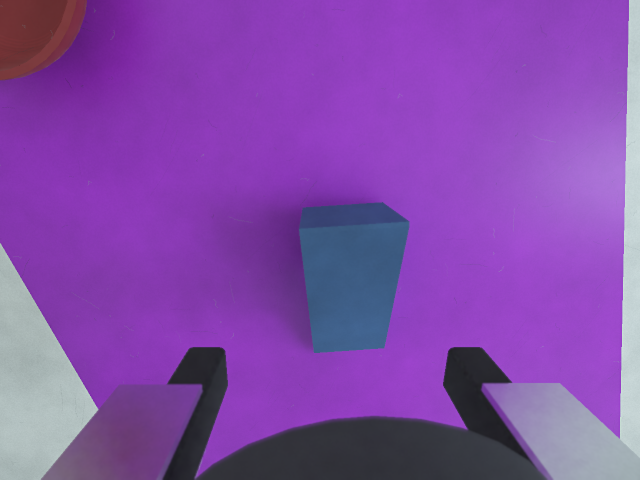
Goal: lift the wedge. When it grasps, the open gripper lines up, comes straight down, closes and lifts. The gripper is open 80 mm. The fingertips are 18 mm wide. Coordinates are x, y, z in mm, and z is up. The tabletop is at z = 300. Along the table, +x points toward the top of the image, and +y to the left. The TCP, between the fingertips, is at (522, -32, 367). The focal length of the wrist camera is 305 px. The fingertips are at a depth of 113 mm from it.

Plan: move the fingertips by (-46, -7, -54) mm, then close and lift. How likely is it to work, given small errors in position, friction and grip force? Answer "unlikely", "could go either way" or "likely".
unlikely
